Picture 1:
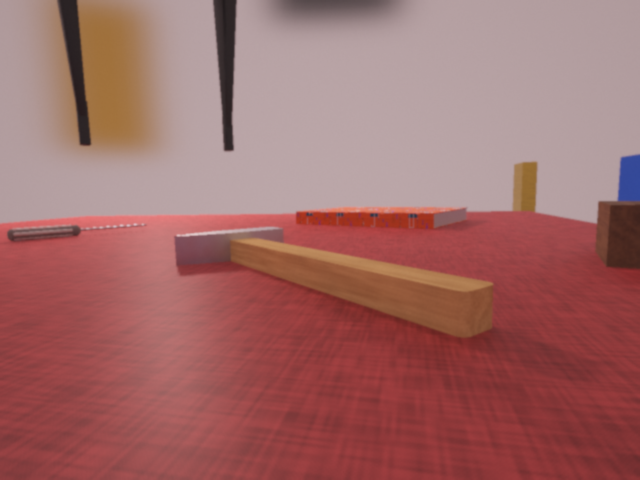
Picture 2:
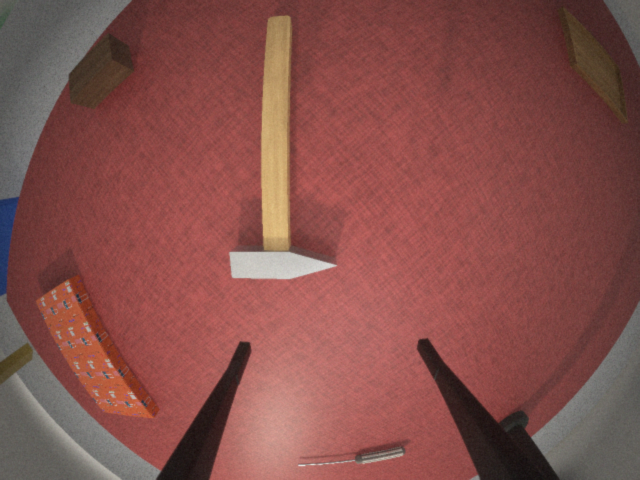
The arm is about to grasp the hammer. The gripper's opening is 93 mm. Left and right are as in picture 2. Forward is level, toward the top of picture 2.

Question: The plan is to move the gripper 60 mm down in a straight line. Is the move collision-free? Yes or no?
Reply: Yes
